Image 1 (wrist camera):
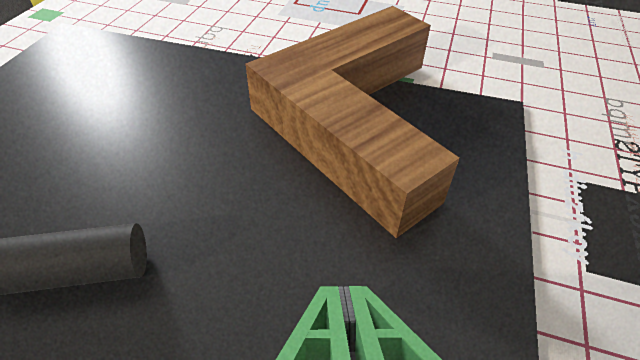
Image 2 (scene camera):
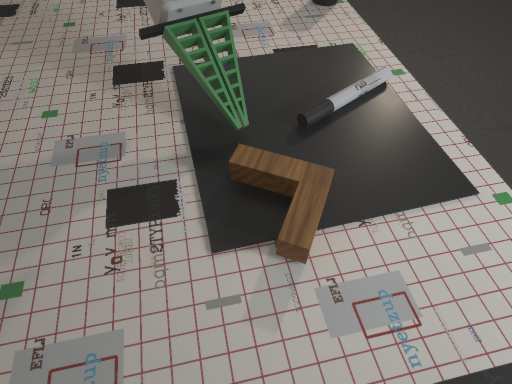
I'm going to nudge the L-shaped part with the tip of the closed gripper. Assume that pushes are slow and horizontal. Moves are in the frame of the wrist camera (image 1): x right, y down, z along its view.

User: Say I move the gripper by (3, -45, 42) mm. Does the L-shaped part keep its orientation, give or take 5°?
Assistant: No
